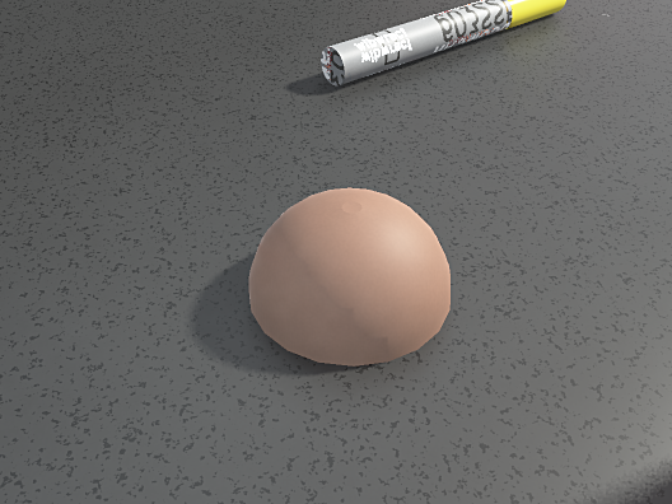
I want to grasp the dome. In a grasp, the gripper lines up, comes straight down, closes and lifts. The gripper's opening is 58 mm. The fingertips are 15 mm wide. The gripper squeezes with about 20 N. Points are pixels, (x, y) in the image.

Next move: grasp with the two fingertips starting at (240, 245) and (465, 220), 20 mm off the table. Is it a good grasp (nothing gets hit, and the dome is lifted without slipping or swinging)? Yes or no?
No
